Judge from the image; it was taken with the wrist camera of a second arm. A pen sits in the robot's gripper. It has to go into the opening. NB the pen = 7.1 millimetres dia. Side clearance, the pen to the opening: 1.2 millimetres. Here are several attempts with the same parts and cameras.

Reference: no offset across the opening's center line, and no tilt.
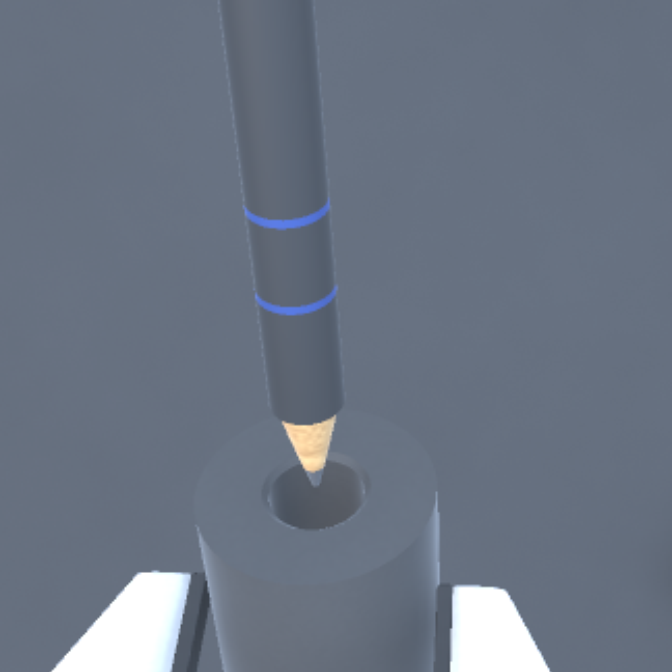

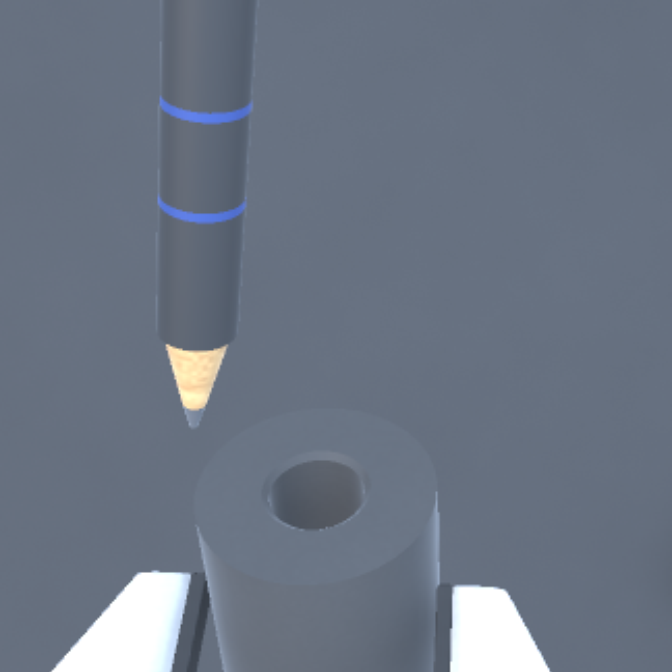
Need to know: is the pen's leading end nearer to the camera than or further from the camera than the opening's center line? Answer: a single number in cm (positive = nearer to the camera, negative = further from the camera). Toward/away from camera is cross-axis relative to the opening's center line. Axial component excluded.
0.0
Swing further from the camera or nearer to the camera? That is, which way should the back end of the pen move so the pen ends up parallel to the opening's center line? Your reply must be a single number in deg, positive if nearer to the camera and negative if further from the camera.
2
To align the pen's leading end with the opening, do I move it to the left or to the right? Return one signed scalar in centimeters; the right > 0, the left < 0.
1.1
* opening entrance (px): (316, 489)

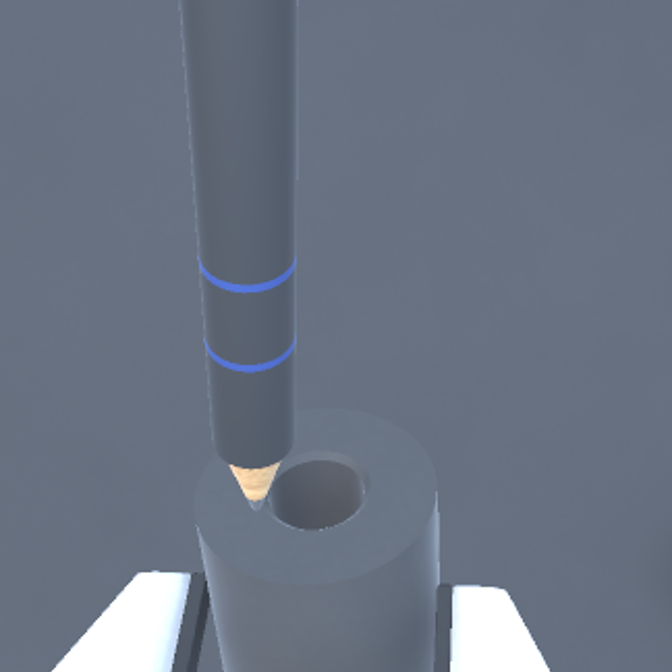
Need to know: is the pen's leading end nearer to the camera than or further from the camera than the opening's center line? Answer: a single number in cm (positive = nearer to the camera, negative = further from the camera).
0.5
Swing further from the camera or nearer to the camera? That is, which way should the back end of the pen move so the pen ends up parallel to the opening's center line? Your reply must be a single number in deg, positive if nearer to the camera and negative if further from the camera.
-11
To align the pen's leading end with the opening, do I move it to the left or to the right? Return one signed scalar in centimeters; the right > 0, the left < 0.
0.6
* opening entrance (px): (316, 489)

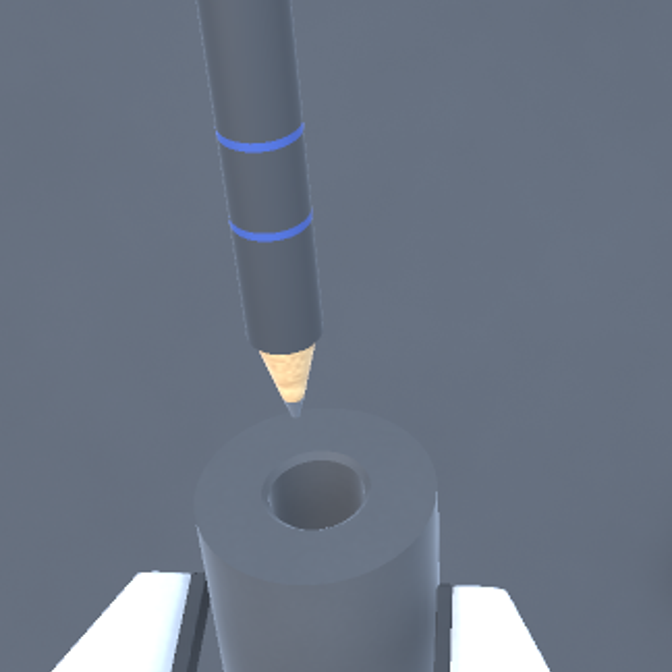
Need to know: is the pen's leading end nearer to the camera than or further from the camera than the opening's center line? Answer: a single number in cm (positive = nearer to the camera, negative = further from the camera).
-0.3
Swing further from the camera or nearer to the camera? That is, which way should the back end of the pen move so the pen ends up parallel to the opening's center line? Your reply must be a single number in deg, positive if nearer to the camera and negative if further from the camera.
-2
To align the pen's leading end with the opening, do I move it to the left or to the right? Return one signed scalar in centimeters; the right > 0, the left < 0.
0.1
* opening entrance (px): (316, 489)

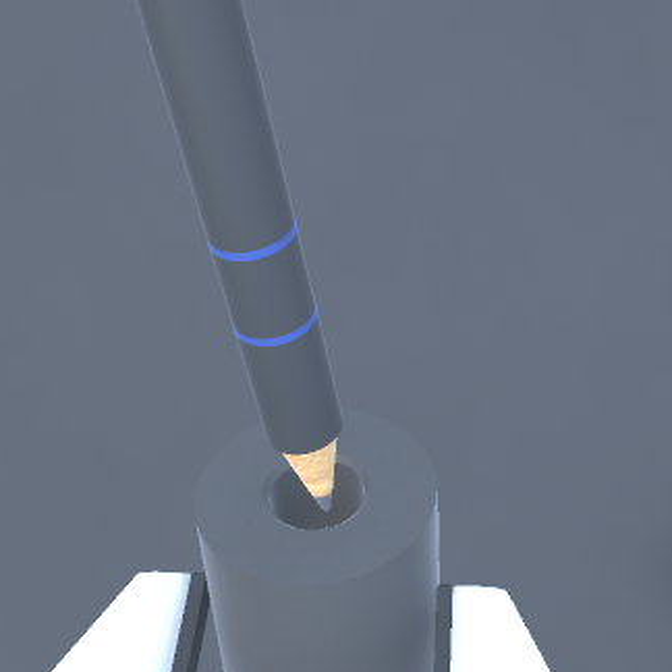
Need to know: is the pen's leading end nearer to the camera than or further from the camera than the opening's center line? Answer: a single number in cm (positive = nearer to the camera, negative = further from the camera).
0.4
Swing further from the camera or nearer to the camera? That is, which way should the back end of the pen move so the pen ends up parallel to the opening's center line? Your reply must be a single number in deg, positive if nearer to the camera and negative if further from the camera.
-1
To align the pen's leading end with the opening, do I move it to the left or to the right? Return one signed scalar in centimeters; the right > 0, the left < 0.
-0.1
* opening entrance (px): (316, 489)

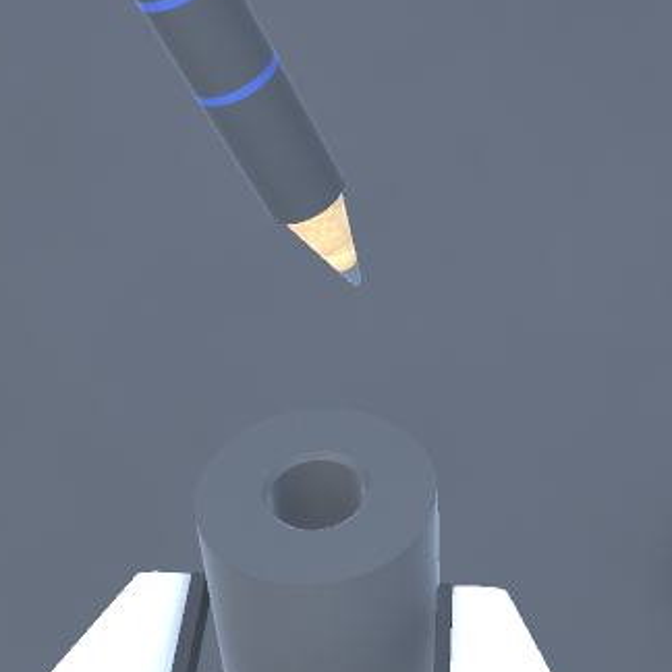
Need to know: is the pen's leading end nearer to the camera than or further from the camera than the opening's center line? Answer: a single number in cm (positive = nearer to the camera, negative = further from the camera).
-0.2
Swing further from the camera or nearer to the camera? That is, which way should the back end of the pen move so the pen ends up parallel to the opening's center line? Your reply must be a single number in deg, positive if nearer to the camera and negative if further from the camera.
-5
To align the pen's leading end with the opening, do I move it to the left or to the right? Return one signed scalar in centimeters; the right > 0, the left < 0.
-0.5
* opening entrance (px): (316, 489)

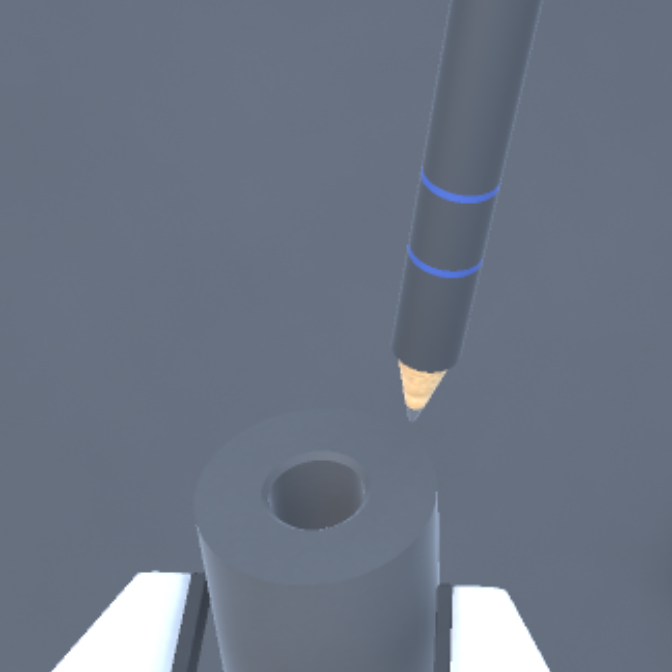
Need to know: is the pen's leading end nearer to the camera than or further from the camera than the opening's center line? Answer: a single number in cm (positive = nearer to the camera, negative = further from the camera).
-0.9
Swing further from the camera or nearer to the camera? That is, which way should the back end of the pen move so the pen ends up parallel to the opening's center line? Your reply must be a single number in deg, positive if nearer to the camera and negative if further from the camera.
-8
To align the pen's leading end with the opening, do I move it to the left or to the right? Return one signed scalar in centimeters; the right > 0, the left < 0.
-1.0
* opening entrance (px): (316, 489)

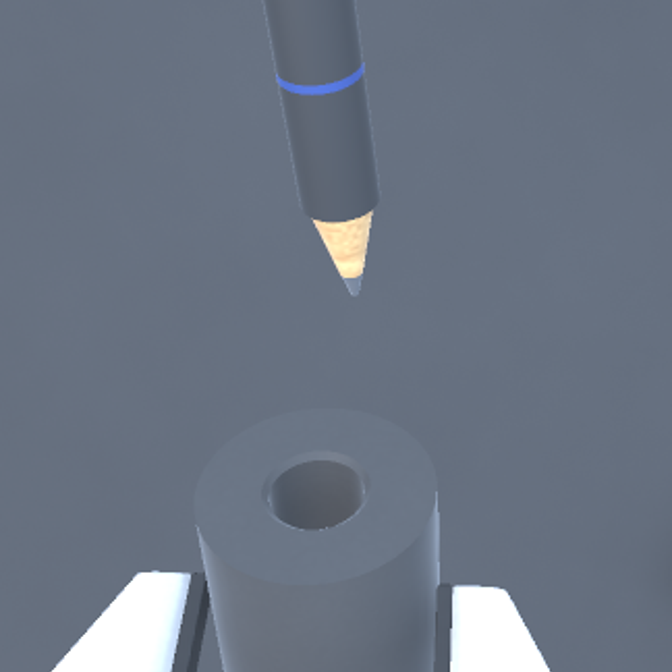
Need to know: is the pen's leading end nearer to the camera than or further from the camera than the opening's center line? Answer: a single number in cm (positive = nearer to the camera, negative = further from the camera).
-0.5
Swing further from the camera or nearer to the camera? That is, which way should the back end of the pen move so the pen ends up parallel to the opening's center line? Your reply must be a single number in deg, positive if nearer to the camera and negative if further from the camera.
-4
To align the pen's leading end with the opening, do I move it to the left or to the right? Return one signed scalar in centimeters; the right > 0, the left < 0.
-0.5
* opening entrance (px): (316, 489)
